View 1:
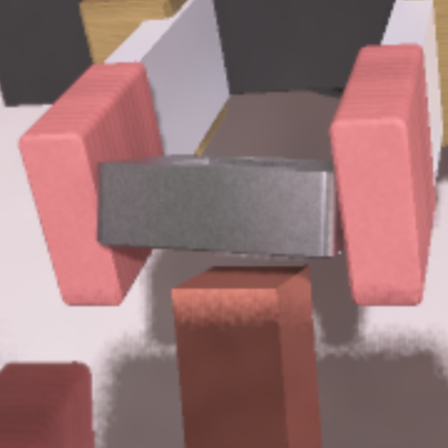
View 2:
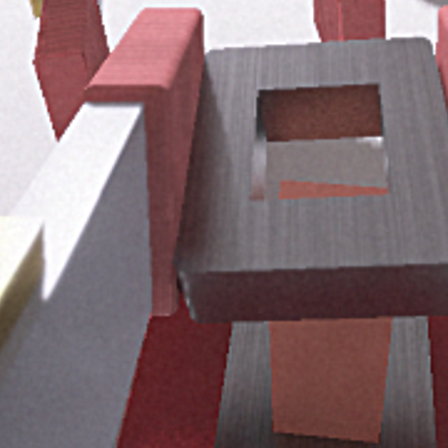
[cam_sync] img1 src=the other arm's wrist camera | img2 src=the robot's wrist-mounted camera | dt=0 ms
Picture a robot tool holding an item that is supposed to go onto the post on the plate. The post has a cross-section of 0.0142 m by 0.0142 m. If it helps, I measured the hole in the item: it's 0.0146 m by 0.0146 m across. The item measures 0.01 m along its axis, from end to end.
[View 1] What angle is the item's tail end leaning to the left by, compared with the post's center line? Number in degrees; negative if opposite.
-6
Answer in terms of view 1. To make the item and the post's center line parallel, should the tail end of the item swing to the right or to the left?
left
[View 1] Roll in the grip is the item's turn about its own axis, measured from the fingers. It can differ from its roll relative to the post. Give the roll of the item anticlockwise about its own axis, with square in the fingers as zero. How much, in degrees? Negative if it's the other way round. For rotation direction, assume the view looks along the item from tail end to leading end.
0
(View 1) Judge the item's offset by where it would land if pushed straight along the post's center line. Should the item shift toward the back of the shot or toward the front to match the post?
Toward the back
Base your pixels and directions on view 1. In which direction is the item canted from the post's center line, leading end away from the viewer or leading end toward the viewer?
toward
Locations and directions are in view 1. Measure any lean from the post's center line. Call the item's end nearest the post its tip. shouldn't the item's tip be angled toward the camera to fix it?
no
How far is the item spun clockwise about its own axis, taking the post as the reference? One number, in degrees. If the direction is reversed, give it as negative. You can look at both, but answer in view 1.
-4
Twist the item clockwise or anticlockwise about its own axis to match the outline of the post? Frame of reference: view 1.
clockwise
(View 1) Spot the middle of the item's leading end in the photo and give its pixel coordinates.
(243, 237)
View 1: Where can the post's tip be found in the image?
(242, 276)
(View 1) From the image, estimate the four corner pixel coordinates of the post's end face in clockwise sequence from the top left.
(171, 288), (212, 266), (309, 265), (276, 288)
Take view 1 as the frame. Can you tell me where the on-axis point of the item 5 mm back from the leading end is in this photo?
(244, 199)
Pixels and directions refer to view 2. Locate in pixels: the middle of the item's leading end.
(325, 191)
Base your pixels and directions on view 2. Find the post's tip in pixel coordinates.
(333, 234)
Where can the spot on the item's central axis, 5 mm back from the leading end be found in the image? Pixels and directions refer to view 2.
(322, 165)
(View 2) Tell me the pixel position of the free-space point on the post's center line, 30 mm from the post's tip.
(340, 45)
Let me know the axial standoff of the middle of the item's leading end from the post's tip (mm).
5.5 mm
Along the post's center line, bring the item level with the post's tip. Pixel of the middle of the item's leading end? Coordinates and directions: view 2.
(324, 221)
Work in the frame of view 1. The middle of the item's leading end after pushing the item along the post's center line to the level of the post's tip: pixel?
(246, 279)
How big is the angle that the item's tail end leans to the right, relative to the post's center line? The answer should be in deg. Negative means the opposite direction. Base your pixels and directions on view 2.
-5
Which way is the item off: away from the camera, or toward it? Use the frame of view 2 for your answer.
away
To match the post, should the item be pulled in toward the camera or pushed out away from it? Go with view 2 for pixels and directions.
Pulled in
